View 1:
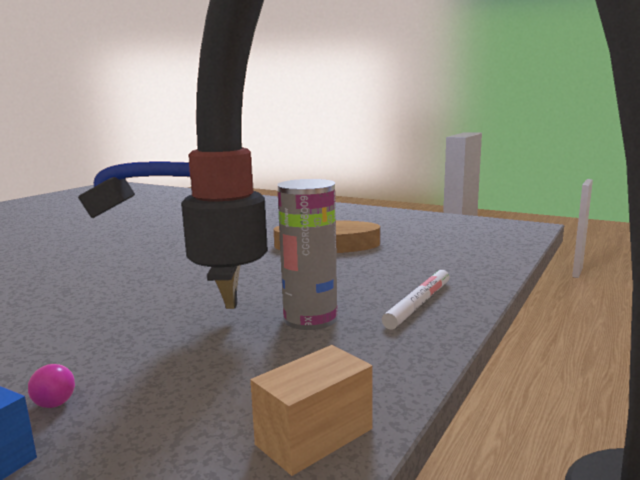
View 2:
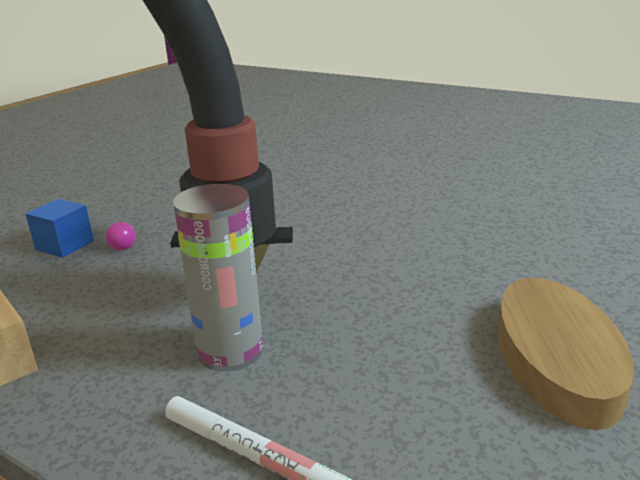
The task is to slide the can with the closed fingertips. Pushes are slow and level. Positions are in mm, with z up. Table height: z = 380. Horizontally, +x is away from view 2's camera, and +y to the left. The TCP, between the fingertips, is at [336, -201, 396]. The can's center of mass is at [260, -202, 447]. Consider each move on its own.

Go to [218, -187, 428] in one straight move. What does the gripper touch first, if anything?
The can

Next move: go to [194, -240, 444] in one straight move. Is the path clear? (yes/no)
no

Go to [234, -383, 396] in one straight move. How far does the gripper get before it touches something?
All the way

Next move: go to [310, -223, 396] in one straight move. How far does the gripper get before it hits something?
About 16 mm
